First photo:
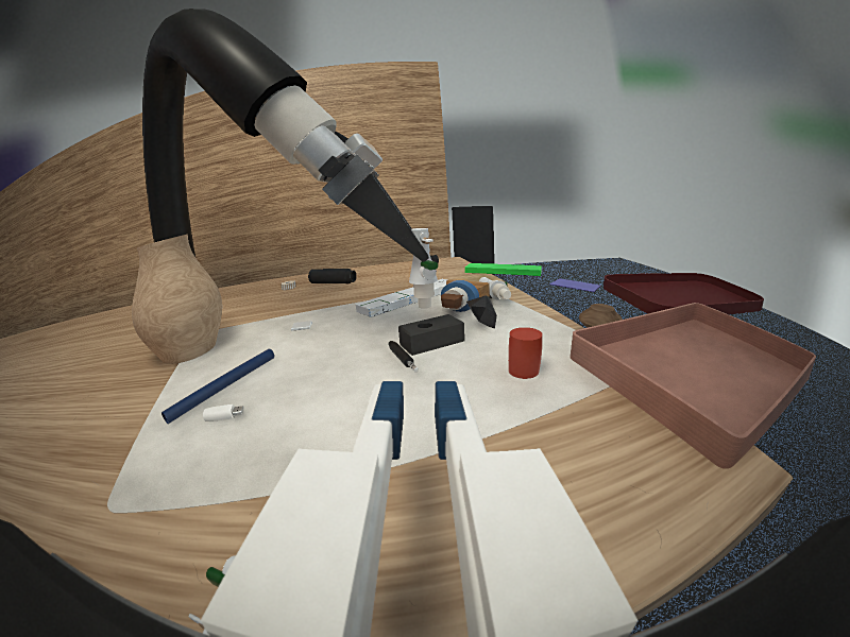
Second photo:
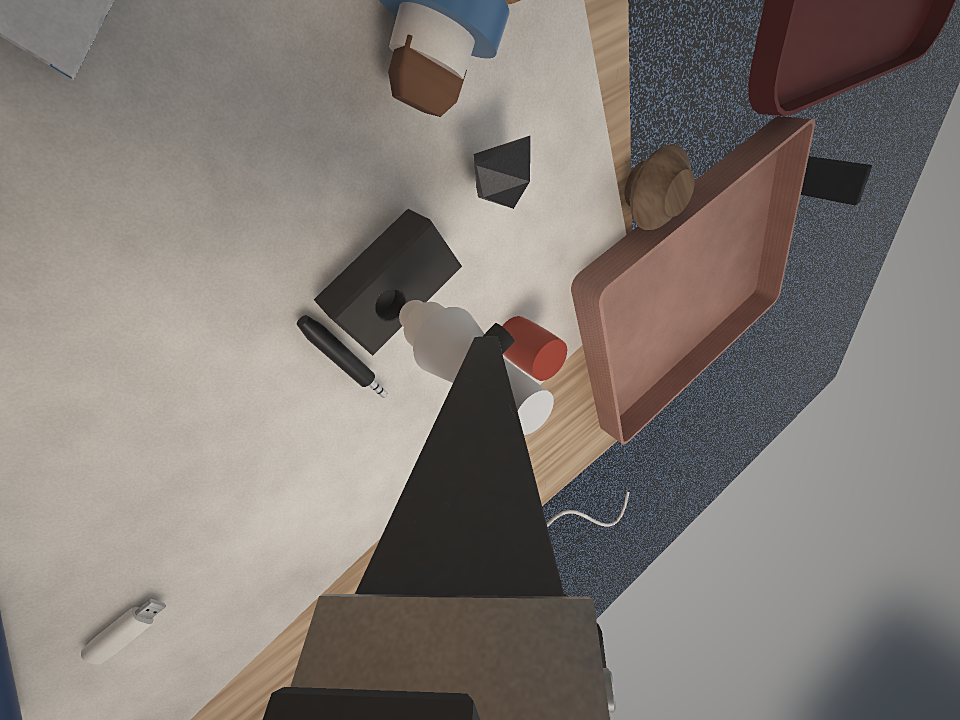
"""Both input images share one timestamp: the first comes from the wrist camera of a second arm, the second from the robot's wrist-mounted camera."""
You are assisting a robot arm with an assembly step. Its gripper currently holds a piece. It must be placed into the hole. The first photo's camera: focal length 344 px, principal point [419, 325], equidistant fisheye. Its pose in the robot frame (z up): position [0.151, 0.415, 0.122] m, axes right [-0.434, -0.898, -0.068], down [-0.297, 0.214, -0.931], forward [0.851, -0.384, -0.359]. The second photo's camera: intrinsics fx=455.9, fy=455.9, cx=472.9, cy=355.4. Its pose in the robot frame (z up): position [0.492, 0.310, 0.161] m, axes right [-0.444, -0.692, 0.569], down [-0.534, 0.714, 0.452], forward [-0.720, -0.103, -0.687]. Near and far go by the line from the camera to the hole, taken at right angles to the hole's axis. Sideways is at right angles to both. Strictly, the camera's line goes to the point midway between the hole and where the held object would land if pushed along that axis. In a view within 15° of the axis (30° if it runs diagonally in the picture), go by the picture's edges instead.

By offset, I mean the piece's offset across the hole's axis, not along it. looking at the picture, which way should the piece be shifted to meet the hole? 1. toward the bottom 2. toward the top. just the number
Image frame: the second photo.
1

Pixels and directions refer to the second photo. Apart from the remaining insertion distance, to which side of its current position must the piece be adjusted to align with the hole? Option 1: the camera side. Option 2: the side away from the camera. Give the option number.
2

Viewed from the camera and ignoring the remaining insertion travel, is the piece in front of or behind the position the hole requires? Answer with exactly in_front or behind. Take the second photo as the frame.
in_front
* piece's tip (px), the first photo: [425, 306]
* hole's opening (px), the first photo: [424, 325]
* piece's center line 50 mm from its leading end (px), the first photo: [421, 246]
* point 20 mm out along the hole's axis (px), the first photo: [423, 302]
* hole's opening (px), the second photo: [391, 305]
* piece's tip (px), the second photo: [412, 313]
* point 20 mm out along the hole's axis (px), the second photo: [417, 327]
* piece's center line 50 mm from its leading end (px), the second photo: [500, 385]
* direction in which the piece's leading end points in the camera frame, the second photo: [-0.57, -0.45, 0.69]
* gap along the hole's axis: 15.6 mm
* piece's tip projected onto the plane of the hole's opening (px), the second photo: [392, 297]
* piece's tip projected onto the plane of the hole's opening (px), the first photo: [426, 324]

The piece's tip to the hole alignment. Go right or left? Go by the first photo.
left
